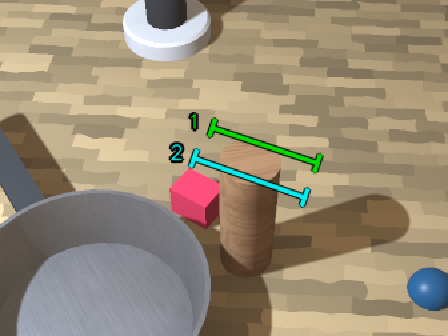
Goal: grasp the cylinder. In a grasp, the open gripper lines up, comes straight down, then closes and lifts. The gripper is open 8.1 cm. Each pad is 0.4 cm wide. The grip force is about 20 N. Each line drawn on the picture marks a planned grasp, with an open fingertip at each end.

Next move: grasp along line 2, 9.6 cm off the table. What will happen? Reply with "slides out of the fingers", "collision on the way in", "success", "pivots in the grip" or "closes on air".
success
